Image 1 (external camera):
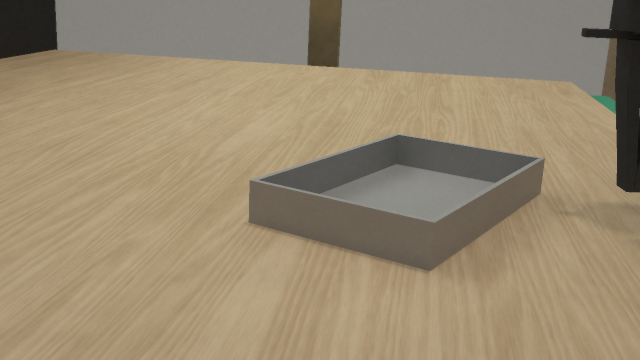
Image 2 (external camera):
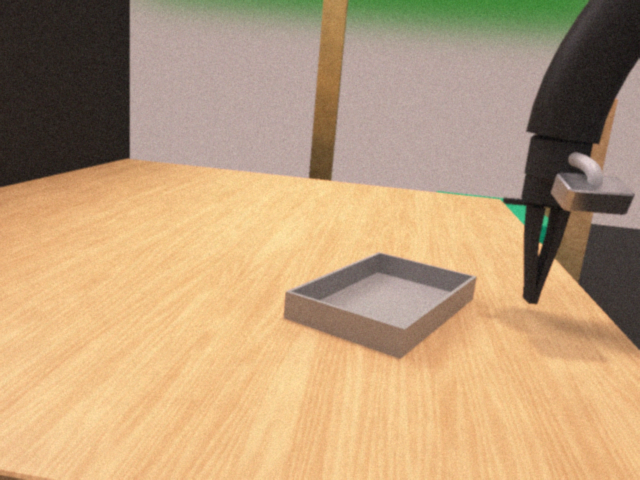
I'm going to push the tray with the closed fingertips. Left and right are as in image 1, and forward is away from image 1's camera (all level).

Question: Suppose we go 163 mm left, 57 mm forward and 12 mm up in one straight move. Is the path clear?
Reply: No.
